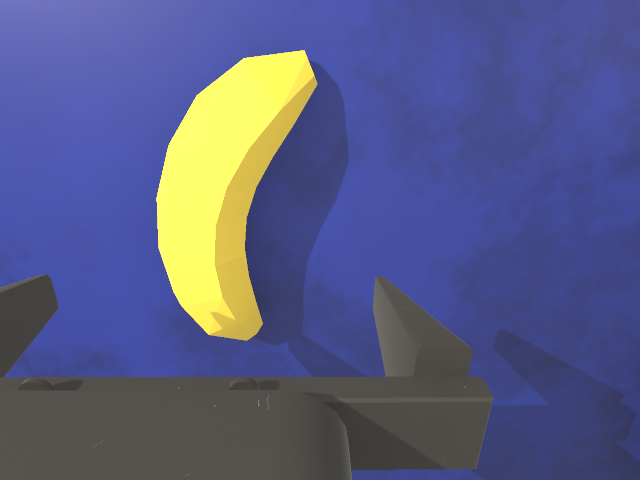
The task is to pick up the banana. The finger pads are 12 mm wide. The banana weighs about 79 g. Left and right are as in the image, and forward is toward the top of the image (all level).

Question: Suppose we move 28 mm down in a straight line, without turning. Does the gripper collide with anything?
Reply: No
